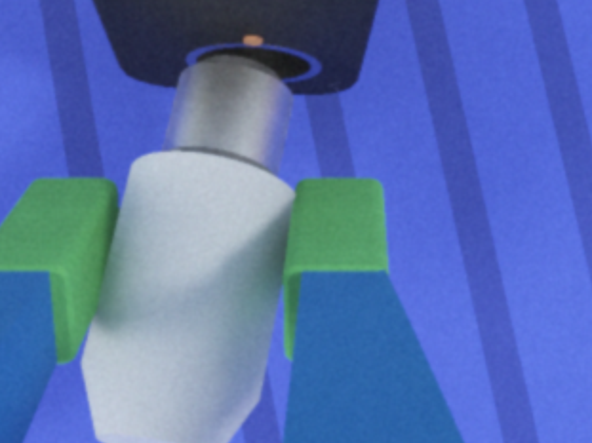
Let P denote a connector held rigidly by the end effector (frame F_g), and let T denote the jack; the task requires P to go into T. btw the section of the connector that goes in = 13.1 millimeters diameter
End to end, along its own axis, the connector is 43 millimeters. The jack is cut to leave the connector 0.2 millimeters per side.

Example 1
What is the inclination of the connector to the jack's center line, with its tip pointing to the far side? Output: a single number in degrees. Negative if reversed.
10
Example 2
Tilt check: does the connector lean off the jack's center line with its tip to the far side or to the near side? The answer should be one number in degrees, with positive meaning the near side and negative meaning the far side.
-10
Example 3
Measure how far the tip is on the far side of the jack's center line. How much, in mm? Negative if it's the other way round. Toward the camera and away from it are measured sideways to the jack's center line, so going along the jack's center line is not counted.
-2.9
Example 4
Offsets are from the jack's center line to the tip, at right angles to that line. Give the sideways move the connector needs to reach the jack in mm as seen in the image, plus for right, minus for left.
+1.5 mm
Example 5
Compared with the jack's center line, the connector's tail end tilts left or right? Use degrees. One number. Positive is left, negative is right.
8
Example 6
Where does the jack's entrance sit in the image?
[253, 64]
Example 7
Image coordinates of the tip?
[240, 75]
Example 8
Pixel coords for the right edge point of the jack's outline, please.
[311, 67]
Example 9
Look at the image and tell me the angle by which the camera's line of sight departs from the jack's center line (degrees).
73°
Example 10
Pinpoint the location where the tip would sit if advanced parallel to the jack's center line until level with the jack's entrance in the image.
[241, 55]
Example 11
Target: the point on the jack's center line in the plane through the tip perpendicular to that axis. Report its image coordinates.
[252, 83]
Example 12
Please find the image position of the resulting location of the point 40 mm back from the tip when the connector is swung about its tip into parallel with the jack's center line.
[219, 434]
